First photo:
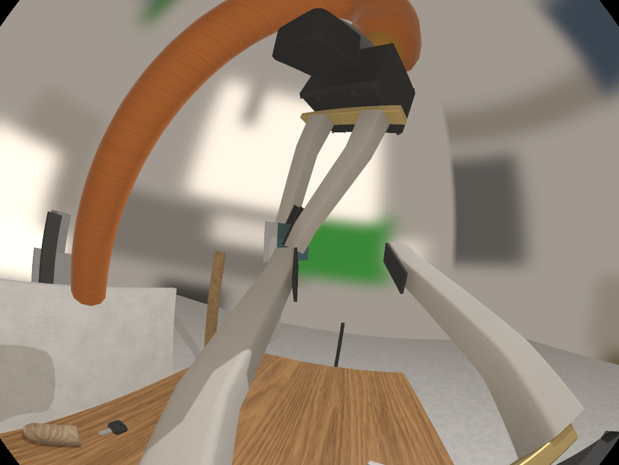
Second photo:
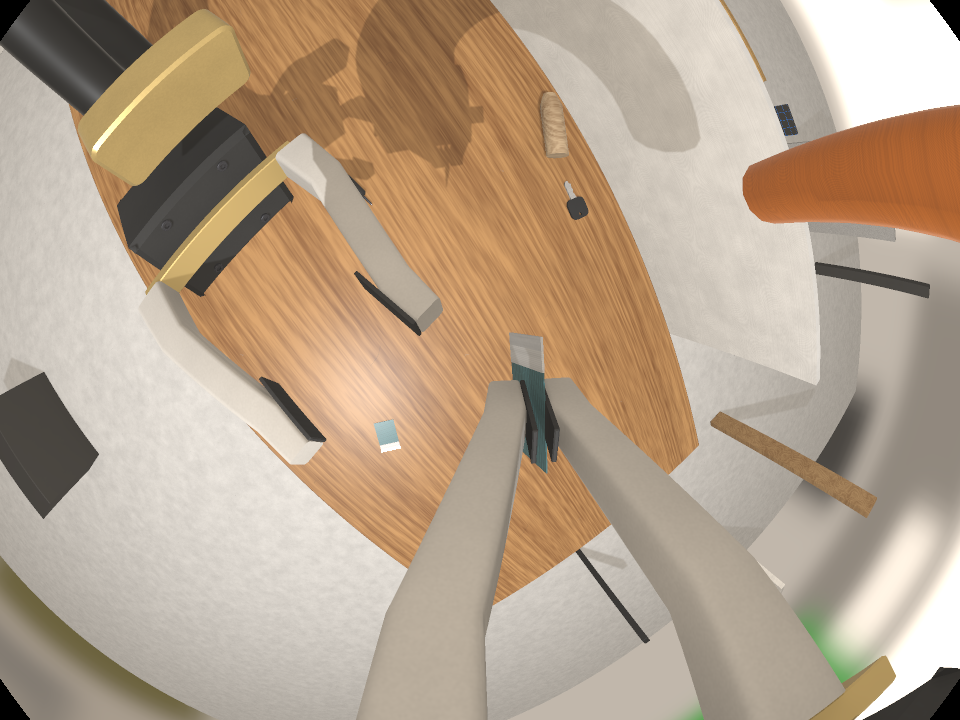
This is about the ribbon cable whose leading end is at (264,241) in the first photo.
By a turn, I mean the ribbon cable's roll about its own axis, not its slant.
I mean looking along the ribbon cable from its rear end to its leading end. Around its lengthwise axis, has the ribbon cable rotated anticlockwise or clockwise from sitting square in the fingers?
Clockwise
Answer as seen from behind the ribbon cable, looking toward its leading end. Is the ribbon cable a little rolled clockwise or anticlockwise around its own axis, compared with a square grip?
Clockwise
